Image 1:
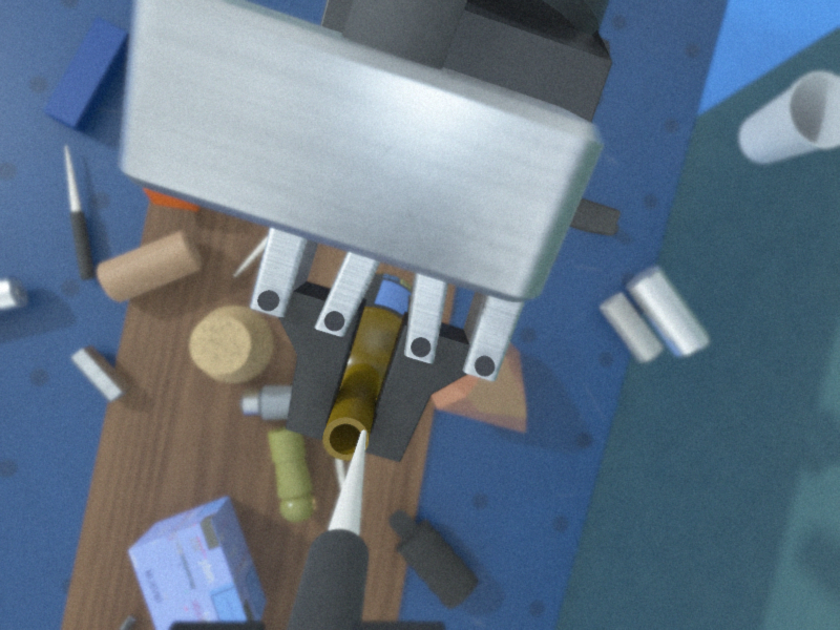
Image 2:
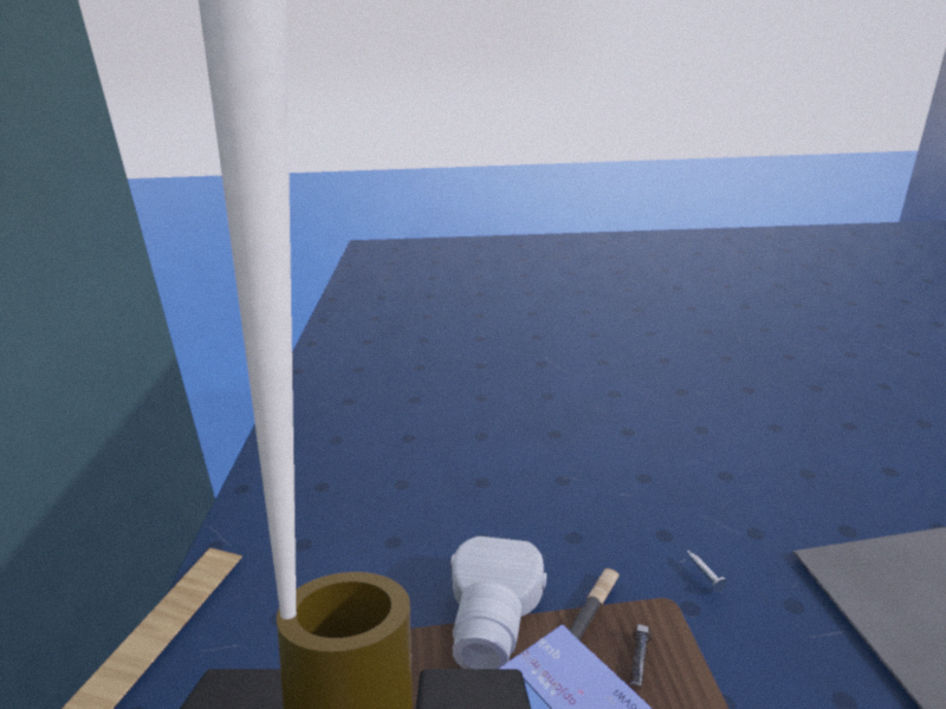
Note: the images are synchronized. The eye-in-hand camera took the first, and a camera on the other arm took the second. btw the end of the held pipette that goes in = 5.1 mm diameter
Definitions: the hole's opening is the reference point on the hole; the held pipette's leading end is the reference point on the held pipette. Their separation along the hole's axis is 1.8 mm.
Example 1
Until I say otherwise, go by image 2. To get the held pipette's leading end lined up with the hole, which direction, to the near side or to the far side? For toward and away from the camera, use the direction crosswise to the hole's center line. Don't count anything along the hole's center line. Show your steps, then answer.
Image 2: tip at (288, 614), hole at (344, 607)
Image 1: tip at (363, 432), hole at (345, 439)
Let g be the gap along the axis, d the offset away from image 2's camera, and s the offset to the right in image 2
s ≈ -4.0 mm
In image 2 it looks 0.0 mm out along the axis: 0.83 g + 0.56 d + 0.02 s = 0.0
In image 1 it looks -2.3 mm out along the axis: 0.4 g + 0.89 d + 0.21 s = -2.3
Solving: g = 1.7 mm, d = -2.4 mm
Final answer: Far side

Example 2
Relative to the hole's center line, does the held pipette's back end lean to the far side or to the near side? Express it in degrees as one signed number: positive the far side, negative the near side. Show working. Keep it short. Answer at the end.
If it were straight, the held pipette would be seen about 56° from end-on
It's seen about 57° from end-on
Its back end leans 57 - 56 = 1° to the far side, so its tip points to the near side
Final answer: 1

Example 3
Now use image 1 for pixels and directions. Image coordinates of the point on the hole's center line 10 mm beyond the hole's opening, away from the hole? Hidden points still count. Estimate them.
(340, 459)

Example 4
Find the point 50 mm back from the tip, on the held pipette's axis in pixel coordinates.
(333, 585)

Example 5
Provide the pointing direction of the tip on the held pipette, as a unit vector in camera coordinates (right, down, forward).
[-0.01, -0.20, 0.98]

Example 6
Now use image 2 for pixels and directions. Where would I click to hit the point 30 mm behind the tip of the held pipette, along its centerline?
(255, 170)

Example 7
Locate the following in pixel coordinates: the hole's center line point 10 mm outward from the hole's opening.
(338, 485)

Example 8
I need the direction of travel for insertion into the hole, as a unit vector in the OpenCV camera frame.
[0.00, 0.97, 0.24]

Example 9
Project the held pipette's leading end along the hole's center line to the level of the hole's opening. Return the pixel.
(290, 636)

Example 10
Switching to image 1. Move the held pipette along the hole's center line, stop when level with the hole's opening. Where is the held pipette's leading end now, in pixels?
(364, 429)

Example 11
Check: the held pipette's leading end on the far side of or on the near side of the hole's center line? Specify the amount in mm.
Near side, 3.2 mm

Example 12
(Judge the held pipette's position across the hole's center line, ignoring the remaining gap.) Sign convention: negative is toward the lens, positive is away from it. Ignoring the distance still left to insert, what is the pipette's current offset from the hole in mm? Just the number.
-3.2
